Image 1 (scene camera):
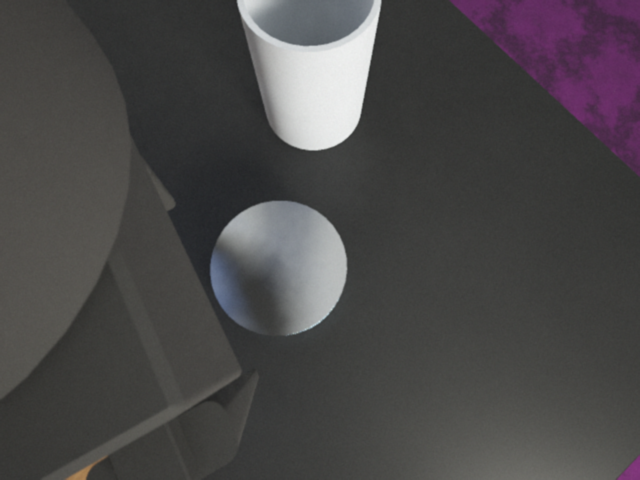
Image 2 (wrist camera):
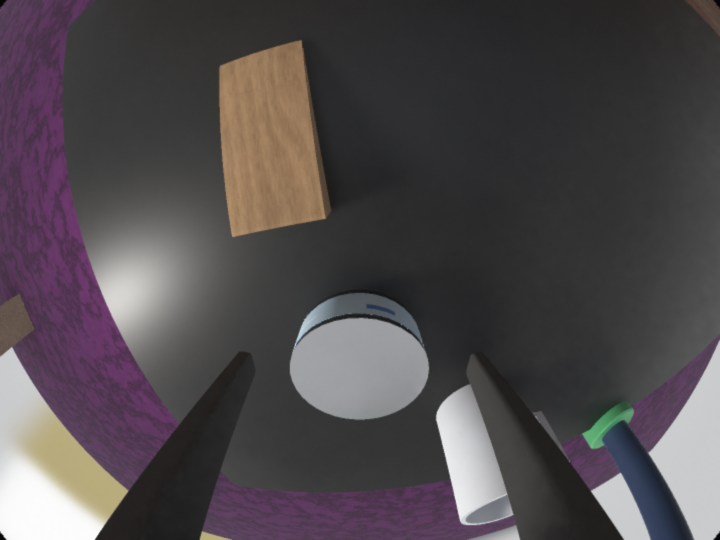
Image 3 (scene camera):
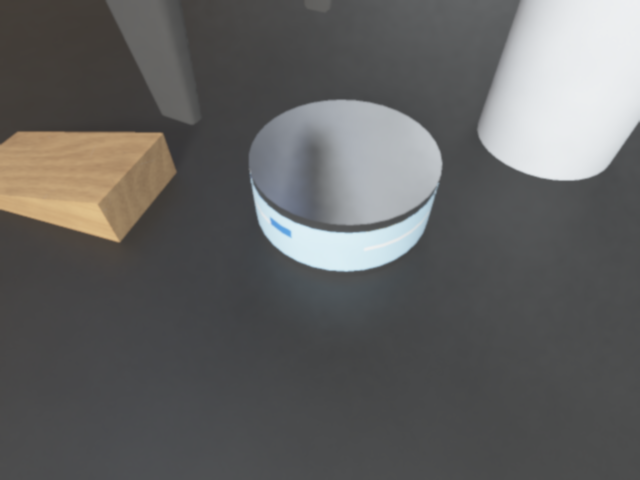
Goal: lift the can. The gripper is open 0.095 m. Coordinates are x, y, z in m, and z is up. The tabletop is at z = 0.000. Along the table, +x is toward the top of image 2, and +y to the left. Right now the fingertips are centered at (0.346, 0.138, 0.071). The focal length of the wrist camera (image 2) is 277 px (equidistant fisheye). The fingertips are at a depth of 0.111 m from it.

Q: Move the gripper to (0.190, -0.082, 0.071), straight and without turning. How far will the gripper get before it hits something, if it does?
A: About 0.154 m

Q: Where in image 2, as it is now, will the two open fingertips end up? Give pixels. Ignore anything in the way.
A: (546, 471) and (609, 444)

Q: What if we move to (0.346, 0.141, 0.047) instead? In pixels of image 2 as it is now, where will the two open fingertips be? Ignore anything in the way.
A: (261, 333) and (447, 334)

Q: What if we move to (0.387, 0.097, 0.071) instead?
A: (341, 278) and (565, 277)
